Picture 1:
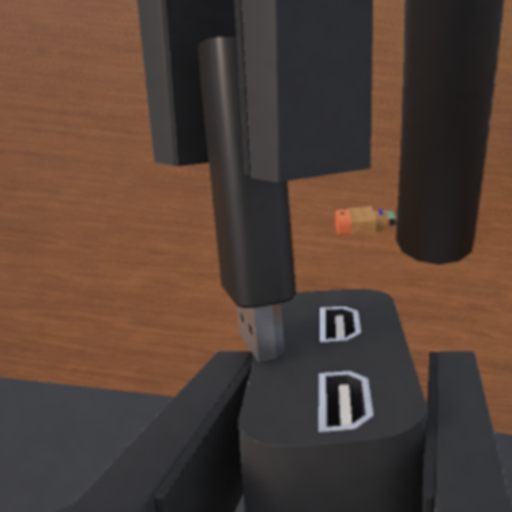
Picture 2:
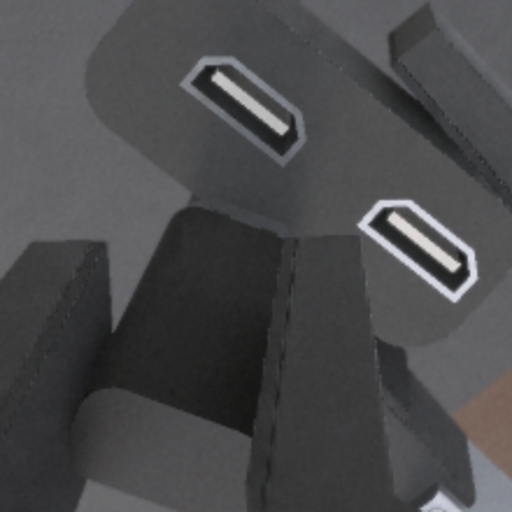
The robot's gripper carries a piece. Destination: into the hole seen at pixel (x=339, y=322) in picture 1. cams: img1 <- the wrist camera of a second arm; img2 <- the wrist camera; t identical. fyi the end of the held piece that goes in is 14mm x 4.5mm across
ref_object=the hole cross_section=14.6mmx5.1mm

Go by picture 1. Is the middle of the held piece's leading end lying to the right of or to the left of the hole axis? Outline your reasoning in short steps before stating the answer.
Tip at (262, 345), hole at (339, 322)
Gap along the axis ≈ 0.4 mm
Pushed straight in, it lands at (263, 348)
Its miss has a component of 77.7 px to the left
Scale that way ≈ 6.06 px/mm
Offset = 77.7 / 6.06 = 12.8 mm
=> left

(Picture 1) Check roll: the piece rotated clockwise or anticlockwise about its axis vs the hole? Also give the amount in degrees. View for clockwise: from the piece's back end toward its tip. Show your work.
Across its tip, its midline runs from (248, 348) to (276, 342)
Matched to the hole, that would run from (248, 347) to (277, 344)
So it's rolled about 18° anticlockwise
=> 18° anticlockwise

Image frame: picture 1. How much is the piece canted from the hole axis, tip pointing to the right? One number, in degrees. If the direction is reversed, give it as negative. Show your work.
Tip at (262, 345)
30 mm back along its center line: (246, 160)
If it were straight, that would be at (252, 160)
The difference has a component of 7.1 px to the left
At about 6.83 px/mm, that's 7.1 / 6.83 = 1.0 mm
Its back end leans asin(1.0 / 30) = 2° that way, so its tip points to the right
=> 2

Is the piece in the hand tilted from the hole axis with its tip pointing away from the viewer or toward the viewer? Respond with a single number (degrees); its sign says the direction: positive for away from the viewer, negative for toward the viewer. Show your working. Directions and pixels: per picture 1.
Tip at (262, 345)
30 mm back along its center line: (246, 160)
If it were straight, that would be at (252, 160)
The difference has a component of 0.6 px away from the viewer
At about 0.9 px/mm, that's 0.6 / 0.9 = 0.7 mm
Its back end leans asin(0.7 / 30) = 1° that way, so its tip points toward the viewer
=> -1

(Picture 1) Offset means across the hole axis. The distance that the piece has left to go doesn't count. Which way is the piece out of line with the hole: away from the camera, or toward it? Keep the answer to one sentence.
It is out of line toward the camera.

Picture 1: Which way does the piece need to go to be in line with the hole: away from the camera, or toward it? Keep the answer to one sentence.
It needs to go away from the camera.
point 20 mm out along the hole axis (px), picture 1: (336, 212)
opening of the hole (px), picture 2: (249, 105)
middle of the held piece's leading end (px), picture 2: (243, 225)
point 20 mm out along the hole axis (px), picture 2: (232, 160)
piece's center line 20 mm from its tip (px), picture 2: (217, 300)
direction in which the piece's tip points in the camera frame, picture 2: [0.01, -0.21, 0.98]
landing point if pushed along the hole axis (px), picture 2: (243, 224)

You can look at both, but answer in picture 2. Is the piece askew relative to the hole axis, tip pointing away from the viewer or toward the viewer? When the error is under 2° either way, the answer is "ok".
ok

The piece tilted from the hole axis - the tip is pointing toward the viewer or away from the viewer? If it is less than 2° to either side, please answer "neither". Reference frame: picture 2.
neither
